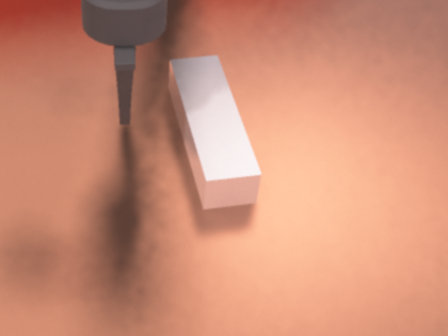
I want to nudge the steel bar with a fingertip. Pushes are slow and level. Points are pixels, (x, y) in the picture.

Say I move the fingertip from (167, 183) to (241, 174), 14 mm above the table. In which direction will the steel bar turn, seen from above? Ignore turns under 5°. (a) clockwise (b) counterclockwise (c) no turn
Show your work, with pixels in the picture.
In the picture, it goes mostly right.
The center of mass is at (210, 127).
The push's line passes below the center of mass.
Pushing right, below the center of mass, turns it counterclockwise.
Answer: b
